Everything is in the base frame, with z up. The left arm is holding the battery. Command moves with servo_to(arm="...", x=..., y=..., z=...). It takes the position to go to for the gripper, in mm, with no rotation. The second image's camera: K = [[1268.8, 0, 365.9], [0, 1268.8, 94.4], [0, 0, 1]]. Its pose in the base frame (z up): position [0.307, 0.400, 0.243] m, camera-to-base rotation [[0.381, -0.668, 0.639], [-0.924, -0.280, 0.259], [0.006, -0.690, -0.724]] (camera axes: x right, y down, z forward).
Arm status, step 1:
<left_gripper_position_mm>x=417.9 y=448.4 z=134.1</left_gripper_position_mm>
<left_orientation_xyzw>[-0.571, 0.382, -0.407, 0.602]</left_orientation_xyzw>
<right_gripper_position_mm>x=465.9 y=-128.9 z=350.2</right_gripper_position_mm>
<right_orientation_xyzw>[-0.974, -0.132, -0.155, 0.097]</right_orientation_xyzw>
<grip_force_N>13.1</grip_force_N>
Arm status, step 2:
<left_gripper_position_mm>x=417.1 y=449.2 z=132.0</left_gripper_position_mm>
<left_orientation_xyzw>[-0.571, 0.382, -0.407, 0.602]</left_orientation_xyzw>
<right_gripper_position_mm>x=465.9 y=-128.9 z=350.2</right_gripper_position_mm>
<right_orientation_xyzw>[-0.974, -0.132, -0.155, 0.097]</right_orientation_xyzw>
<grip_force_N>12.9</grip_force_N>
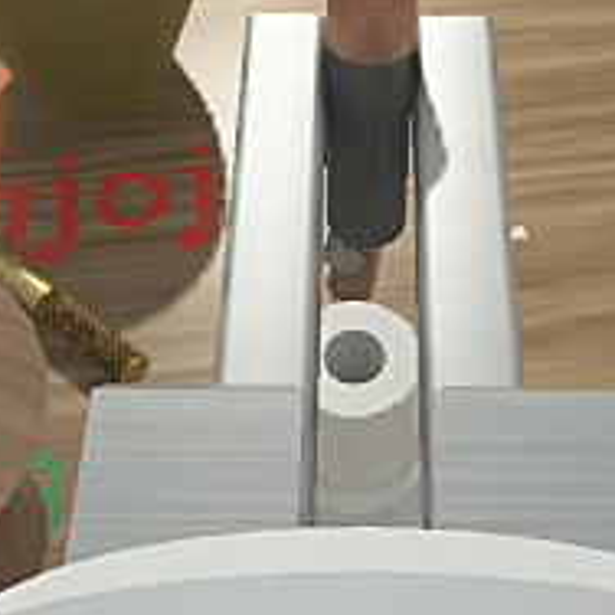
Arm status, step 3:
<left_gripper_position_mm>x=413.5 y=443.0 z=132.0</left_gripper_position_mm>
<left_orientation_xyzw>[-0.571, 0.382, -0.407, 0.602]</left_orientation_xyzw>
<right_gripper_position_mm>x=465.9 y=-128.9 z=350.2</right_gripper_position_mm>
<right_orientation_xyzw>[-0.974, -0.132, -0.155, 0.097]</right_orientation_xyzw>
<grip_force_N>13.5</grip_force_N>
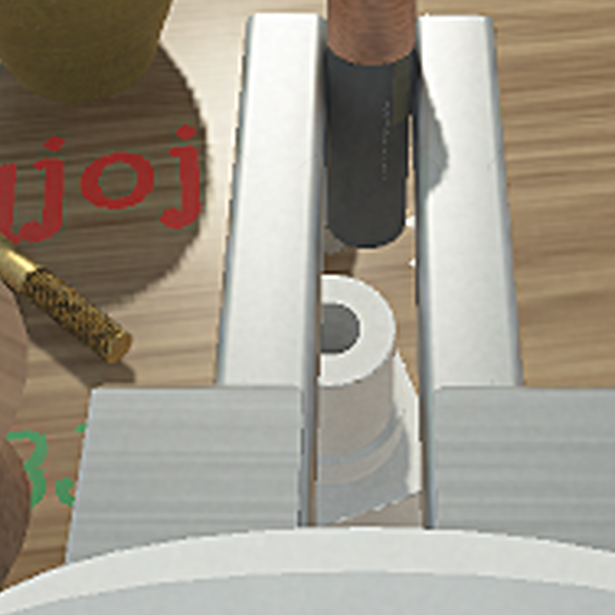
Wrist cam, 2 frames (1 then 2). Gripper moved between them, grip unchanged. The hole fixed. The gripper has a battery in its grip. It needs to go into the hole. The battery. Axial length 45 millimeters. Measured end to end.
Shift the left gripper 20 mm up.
servo_to(arm="left", x=413.5, y=443.0, z=152.0)
